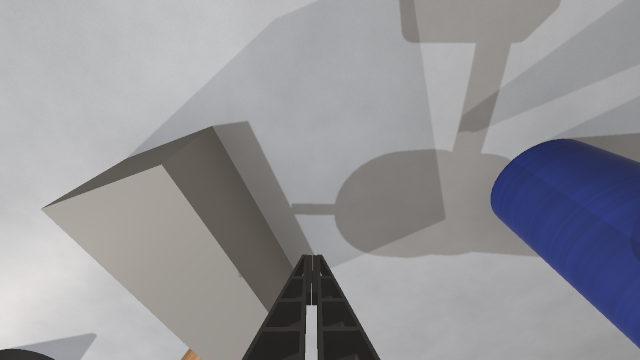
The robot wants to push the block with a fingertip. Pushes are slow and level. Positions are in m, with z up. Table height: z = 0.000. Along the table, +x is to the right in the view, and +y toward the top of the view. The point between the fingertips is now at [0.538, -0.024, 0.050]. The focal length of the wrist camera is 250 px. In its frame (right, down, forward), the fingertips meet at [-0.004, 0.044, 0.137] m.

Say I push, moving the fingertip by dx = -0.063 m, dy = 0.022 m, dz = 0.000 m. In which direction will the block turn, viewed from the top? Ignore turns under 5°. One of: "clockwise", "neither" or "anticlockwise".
anticlockwise
